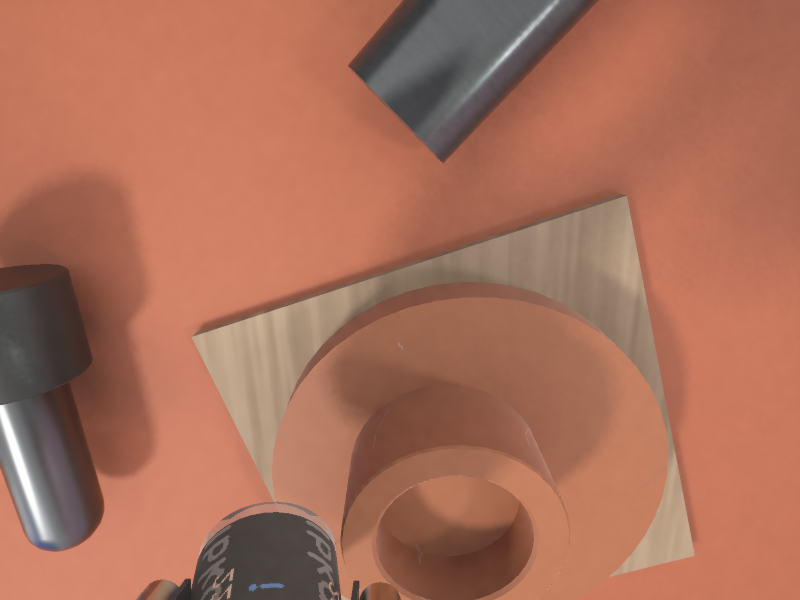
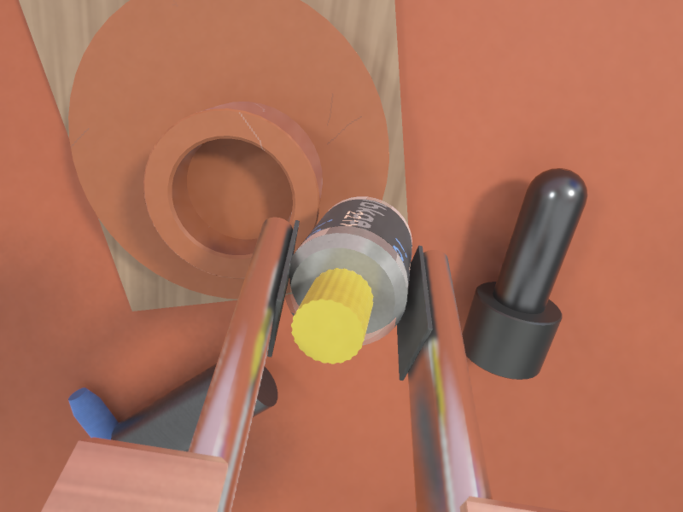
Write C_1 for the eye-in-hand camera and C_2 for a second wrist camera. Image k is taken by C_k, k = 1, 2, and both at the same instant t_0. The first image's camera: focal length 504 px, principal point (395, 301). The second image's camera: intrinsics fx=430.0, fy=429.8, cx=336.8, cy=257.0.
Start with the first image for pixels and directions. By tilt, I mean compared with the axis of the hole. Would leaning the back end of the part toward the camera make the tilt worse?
Yes
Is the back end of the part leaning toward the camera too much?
Yes
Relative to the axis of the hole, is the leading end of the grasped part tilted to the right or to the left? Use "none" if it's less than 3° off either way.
left
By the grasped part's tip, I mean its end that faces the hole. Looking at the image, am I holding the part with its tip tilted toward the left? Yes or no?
Yes
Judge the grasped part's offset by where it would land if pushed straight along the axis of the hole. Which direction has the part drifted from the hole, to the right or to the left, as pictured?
It has drifted to the left.
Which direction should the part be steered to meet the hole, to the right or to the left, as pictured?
It should be steered to the right.
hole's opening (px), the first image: (455, 545)
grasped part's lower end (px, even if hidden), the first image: (269, 548)
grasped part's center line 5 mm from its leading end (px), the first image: (268, 571)
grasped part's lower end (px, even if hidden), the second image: (364, 240)
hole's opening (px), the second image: (231, 201)
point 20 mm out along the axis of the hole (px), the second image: (209, 229)
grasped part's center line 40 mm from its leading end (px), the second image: (330, 323)
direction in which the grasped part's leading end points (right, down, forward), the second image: [0.19, -0.37, 0.91]
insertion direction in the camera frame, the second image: [0.00, -0.40, 0.91]
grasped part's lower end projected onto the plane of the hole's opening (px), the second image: (363, 235)
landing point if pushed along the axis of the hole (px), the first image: (273, 534)
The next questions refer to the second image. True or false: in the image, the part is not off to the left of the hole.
True
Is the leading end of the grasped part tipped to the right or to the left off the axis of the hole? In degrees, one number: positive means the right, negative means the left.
11
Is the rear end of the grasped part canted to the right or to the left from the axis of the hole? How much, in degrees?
left, 11°
